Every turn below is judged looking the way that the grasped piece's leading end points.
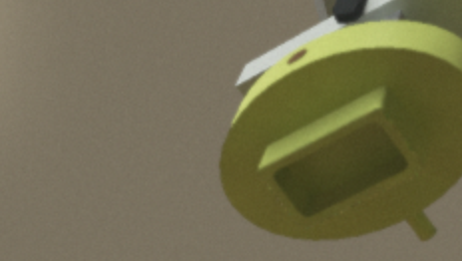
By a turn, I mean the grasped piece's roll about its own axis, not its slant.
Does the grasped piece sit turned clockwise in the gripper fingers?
Yes

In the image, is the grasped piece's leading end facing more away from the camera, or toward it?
Toward
